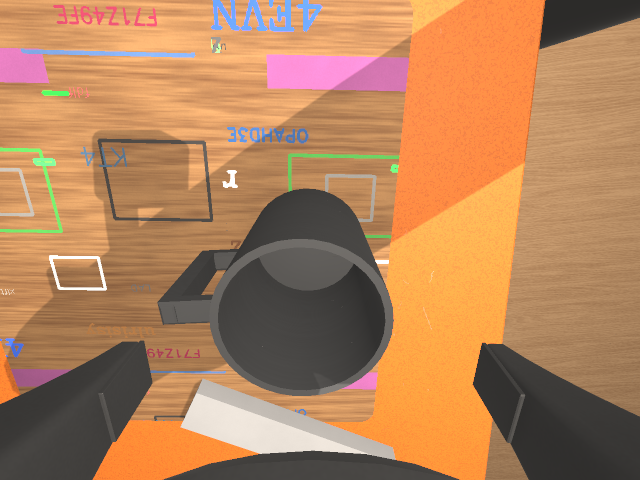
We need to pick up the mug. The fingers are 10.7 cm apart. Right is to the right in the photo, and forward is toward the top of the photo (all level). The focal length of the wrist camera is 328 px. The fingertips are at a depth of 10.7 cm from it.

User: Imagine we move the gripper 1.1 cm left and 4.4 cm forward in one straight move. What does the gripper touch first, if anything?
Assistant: Nothing
